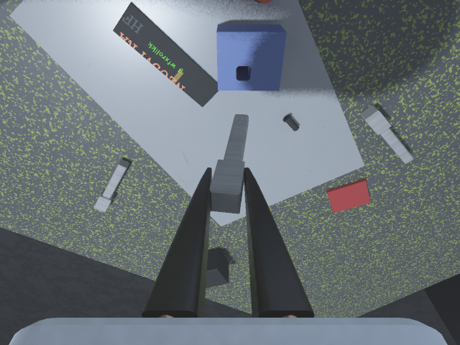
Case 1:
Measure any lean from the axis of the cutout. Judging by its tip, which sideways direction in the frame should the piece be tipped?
Left
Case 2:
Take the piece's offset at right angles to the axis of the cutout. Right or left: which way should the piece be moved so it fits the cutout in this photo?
right
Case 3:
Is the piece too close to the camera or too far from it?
Too far
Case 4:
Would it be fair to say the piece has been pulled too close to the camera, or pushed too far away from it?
pushed
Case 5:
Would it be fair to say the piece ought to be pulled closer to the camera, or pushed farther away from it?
pulled
